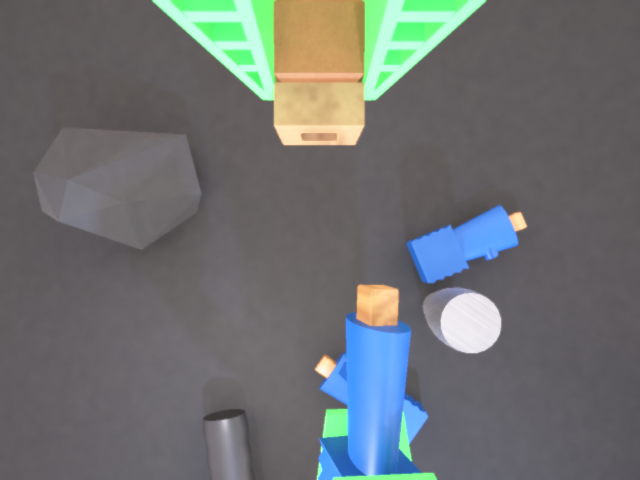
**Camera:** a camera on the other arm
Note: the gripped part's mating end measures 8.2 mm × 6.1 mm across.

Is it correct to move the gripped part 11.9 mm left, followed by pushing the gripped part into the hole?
Not yet. Swing the gripped part's tail end 2 degrees right and 3 degrees to the far side, pivoting on its leading end. Turn it 15 degrees counterclockwise, as seen from its tail end. Then make that move, and push it straight in.

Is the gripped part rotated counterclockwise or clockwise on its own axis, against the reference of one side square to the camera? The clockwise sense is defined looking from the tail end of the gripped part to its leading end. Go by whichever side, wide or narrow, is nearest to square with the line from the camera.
clockwise

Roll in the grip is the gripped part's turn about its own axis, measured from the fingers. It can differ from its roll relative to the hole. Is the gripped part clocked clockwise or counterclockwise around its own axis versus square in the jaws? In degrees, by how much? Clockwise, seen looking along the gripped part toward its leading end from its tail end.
14 degrees clockwise
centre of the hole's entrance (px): [319, 137]
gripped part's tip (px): [377, 286]
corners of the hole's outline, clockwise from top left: [300, 132], [337, 132], [336, 141], [302, 141]
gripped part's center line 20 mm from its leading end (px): [373, 384]
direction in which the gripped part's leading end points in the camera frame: [0.04, -1.00, 0.00]
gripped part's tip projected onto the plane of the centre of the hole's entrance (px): [378, 137]
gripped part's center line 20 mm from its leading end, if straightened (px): [377, 383]
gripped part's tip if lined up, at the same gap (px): [319, 286]
